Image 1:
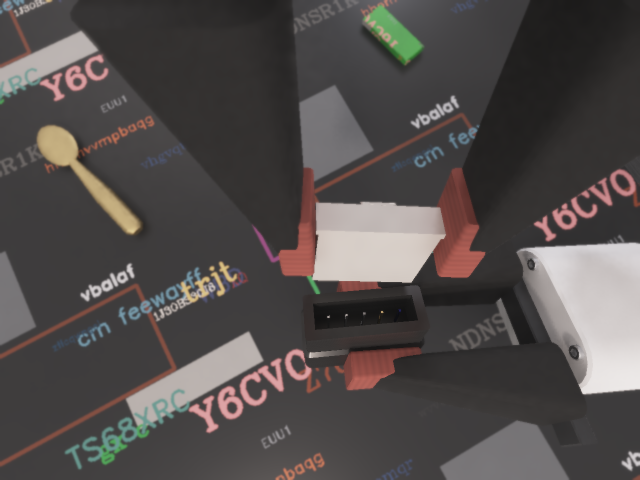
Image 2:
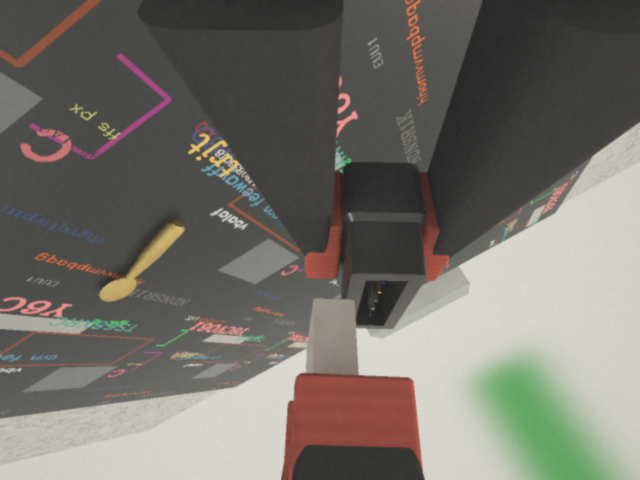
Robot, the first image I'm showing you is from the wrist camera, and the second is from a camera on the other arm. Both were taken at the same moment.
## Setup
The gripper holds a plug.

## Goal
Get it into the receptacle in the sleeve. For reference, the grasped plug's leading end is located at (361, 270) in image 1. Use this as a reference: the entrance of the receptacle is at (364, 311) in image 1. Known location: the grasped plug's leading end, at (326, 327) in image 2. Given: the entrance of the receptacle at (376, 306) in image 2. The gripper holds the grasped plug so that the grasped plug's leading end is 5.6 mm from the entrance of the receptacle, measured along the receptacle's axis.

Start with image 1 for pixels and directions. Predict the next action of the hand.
Tilt the plug's tail end 5° left, pivoting on its leading end. Roll it 4° counterclockwise, as seen from its tail end. Shift the plug 4 mm right and 12 mm toward the camera. Then guide it straight in.
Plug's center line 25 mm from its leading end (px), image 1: (377, 228)
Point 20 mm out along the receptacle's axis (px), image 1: (371, 284)
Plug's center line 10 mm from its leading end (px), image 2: (327, 368)
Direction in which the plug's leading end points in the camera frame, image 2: [0.00, -0.82, 0.57]
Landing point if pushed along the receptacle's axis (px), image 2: (327, 305)
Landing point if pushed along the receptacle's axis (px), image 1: (359, 277)
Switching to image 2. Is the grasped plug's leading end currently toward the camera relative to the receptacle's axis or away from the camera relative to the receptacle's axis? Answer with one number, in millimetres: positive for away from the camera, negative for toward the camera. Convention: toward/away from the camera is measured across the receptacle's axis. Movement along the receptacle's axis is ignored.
-1
